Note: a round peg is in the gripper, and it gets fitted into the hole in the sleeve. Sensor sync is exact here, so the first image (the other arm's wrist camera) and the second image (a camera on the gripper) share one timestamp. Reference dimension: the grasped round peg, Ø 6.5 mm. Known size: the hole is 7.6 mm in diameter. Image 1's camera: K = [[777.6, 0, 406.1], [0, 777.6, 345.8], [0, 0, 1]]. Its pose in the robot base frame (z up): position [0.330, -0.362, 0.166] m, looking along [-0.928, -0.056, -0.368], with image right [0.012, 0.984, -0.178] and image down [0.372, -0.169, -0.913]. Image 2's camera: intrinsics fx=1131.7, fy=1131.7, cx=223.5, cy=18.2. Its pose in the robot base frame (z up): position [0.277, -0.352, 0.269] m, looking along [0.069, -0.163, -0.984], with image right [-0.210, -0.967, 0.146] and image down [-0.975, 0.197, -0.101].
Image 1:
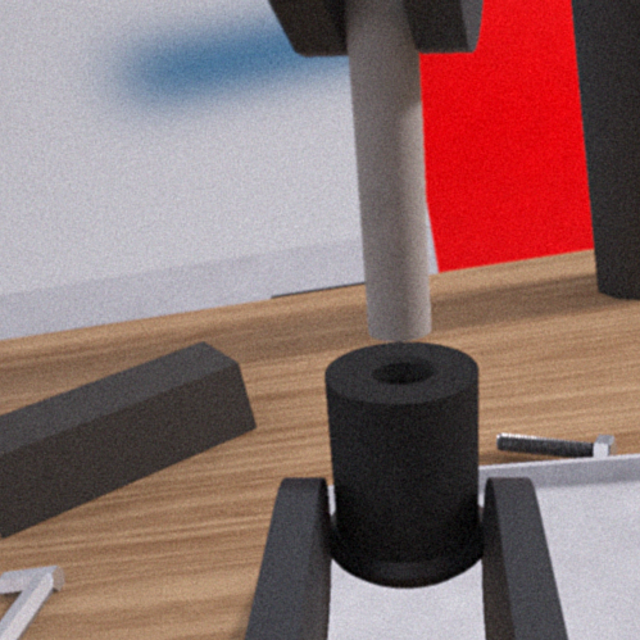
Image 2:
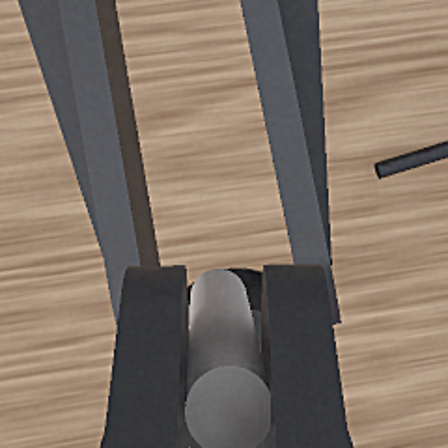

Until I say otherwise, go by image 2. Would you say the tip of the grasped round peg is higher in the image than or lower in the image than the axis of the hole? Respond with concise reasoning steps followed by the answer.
Tip at [218, 297], hole at [241, 387]
Gap along the axis ≈ 10.2 mm
Pushed straight in, it lands at [218, 283]
Its miss has a component of 104.9 px up in the image
Scale that way ≈ 8.24 px/mm
Offset = 104.9 / 8.24 = 12.7 mm
=> Higher

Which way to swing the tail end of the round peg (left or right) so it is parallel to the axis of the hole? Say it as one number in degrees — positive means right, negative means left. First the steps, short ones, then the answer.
Tip at [218, 297]
30 mm back along its center line: [224, 356]
If it were straight, that would be at [218, 356]
The difference has a component of 5.4 px right
At about 11.3 px/mm, that's 5.4 / 11.3 = 0.5 mm
Its tail end leans asin(0.5 / 30) = 1° that way, so its tip points left
=> -1

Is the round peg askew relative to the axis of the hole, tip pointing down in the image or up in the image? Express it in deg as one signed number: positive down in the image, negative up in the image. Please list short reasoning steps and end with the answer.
Tip at [218, 297]
30 mm back along its center line: [224, 356]
If it were straight, that would be at [218, 356]
The difference has a component of 0.0 px down in the image
At about 11.51 px/mm, that's 0.0 / 11.51 = 0.0 mm
Its tail end leans asin(0.0 / 30) = 0° that way
=> 0

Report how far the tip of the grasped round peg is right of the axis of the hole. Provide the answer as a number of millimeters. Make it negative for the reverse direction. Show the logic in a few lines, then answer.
Tip at [218, 297], hole at [241, 387]
Gap along the axis ≈ 10.2 mm
Pushed straight in, it lands at [218, 283]
Its miss has a component of 23.1 px left
Scale that way ≈ 8.1 px/mm
Offset = 23.1 / 8.1 = 2.9 mm
=> -2.9
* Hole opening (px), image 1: [401, 369]
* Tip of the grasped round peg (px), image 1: [399, 330]
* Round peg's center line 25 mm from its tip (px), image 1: [385, 75]
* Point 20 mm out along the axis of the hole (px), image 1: [395, 209]
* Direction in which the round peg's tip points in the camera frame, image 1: [0.05, 0.93, 0.37]
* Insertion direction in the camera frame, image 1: [0.03, 0.93, 0.37]
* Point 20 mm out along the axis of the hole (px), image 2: [245, 435]
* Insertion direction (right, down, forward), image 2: [-0.01, 0.07, 1.00]
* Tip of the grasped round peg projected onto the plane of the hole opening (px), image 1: [403, 418]

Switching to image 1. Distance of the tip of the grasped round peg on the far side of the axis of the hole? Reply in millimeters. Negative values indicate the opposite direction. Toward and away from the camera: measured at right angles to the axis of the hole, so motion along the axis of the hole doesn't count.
-13.0

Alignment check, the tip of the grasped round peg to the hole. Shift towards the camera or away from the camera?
Away
